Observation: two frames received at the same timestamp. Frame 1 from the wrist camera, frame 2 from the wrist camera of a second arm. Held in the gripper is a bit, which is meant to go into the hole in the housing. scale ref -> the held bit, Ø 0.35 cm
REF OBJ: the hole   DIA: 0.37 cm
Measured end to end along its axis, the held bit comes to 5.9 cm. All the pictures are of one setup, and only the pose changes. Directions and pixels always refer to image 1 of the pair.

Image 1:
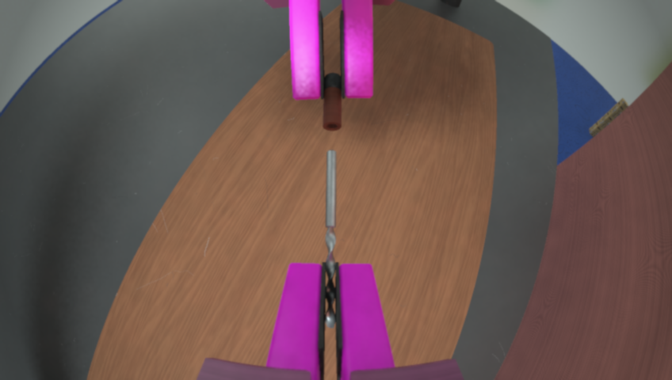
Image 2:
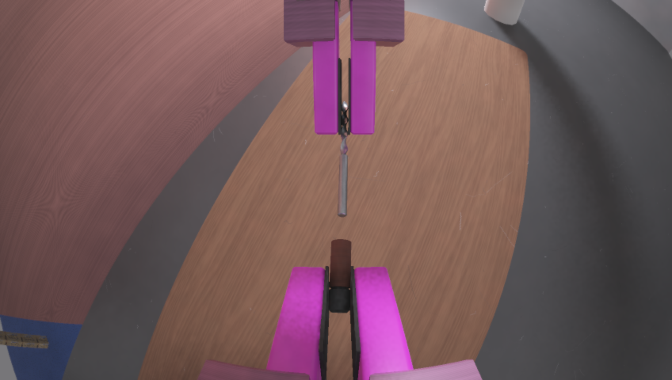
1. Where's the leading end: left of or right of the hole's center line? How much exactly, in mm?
0 mm

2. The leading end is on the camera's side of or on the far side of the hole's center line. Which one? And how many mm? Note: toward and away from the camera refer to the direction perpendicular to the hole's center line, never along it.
0 mm

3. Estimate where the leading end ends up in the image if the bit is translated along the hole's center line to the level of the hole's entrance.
(332, 126)

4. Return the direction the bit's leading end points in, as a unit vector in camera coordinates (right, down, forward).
[0.00, -0.95, 0.30]

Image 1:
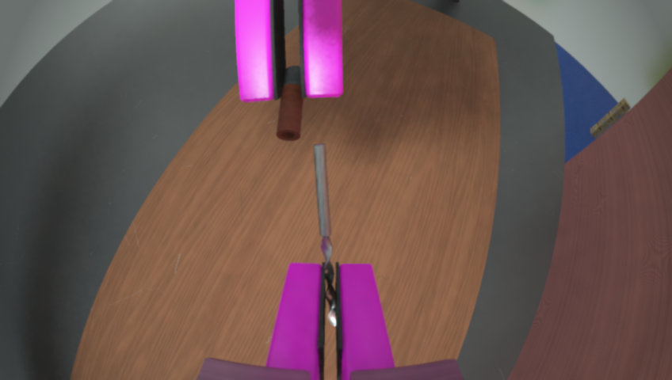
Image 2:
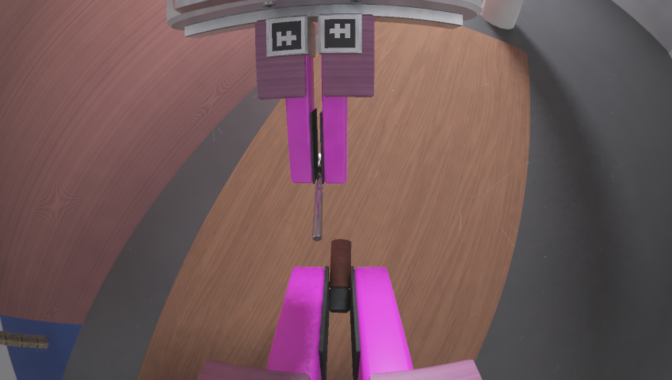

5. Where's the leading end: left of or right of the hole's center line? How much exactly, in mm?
right, 9 mm

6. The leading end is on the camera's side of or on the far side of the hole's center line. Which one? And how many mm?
far side, 1 mm

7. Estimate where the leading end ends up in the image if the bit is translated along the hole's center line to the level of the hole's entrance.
(319, 138)

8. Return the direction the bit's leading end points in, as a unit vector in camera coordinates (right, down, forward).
[-0.06, -0.99, -0.10]
